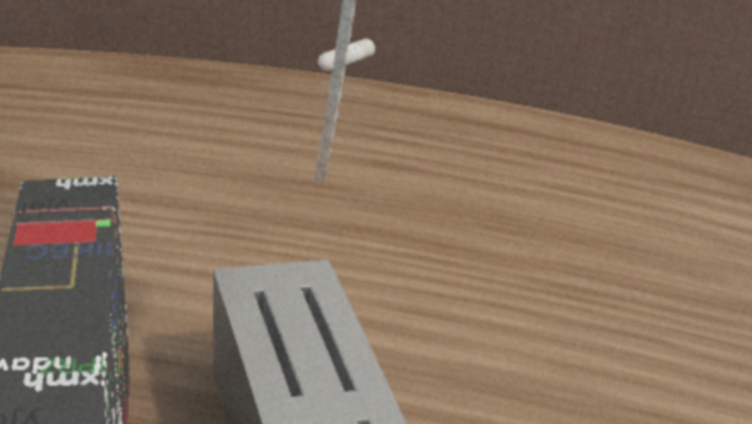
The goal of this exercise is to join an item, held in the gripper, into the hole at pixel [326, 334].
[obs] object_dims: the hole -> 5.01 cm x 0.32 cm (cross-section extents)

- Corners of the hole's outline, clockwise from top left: (300, 286), (310, 285), (355, 389), (344, 390)
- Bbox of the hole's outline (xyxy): [300, 285, 355, 390]
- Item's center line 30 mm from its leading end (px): (344, 37)
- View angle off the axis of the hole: 53°
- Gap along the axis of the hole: 55.6 mm
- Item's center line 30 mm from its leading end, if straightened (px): (332, 37)
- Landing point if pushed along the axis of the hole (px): (314, 312)
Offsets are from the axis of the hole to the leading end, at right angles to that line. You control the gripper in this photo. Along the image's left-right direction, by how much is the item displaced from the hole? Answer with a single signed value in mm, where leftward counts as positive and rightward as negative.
+4.1 mm
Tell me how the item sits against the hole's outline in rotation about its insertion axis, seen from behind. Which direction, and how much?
Clockwise, 21 degrees
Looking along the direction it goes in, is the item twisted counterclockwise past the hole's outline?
No.
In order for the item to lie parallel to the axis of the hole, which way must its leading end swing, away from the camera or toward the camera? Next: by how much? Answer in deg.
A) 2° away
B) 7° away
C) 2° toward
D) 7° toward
A
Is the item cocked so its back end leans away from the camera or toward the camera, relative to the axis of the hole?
Away
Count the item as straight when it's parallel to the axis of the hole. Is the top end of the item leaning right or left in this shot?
Right.
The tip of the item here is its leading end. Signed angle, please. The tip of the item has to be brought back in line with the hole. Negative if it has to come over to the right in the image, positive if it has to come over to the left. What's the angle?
-6°
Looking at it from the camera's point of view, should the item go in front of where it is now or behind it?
front
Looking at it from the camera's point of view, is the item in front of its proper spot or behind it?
behind
